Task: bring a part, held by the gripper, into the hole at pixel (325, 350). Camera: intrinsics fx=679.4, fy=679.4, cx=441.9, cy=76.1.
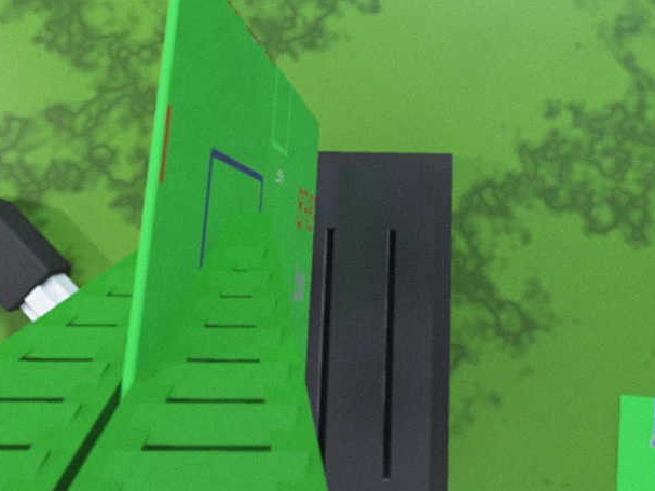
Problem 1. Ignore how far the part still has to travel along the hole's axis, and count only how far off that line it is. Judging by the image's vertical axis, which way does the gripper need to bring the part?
Down

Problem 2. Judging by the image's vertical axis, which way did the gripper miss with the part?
Up

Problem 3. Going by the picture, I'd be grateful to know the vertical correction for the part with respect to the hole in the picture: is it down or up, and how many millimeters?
Down, 24.1 mm

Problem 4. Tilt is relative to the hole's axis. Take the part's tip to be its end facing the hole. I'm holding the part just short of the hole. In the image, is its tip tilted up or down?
Down

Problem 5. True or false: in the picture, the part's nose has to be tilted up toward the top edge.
True

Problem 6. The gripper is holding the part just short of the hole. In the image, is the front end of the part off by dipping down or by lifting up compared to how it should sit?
down
